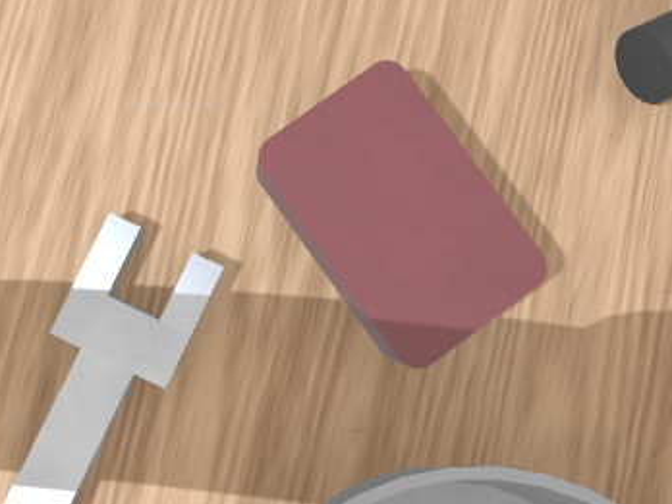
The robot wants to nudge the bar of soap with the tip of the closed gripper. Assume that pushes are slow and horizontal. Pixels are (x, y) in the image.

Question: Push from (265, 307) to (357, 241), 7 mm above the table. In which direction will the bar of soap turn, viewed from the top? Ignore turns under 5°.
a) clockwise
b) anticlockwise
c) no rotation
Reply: c
